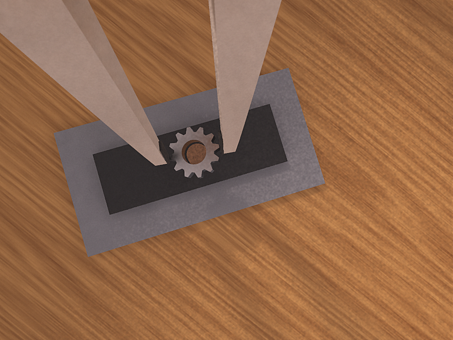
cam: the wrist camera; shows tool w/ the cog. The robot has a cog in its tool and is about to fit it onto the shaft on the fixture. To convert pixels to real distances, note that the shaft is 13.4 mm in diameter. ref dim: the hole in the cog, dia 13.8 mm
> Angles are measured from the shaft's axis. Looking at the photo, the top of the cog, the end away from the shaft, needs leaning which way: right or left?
right
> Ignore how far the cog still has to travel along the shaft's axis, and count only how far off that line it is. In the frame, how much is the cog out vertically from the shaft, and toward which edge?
1.5 mm, toward the bottom edge
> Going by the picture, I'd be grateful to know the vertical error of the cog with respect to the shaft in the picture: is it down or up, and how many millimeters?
Down, 1.5 mm
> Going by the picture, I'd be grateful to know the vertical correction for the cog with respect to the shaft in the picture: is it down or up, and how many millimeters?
Up, 1.5 mm
